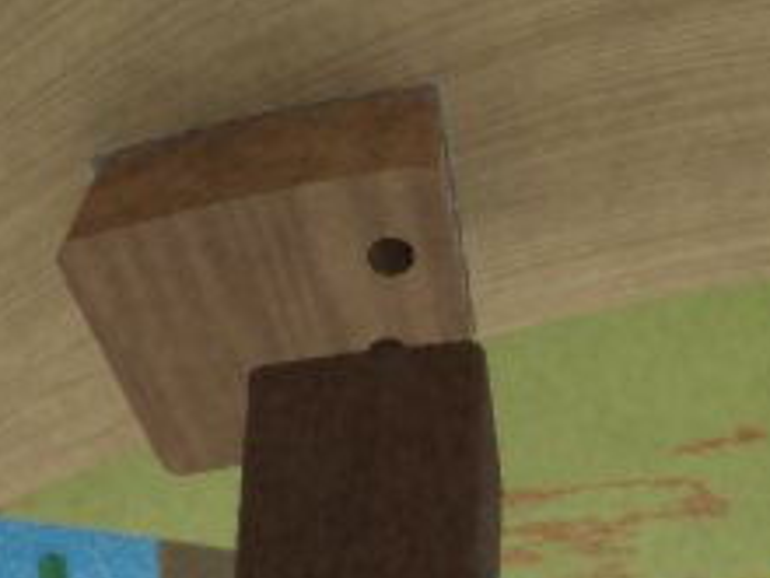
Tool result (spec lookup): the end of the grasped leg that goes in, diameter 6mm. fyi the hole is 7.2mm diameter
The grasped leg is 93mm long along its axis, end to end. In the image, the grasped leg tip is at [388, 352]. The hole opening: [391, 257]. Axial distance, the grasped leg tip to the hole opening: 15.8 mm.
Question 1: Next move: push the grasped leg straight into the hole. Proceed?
No. Swing the grasped leg's rear end 2° right, pivoting on its tip. Move the grasped leg 1 mm right and 7 mm towards the camera. Then slide it straight in.
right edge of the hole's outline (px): [415, 257]
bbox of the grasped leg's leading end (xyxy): [367, 336, 408, 367]
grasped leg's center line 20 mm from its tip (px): [383, 444]
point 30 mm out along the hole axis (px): [393, 376]
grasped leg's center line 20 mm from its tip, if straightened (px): [389, 444]
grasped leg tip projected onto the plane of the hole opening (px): [387, 293]
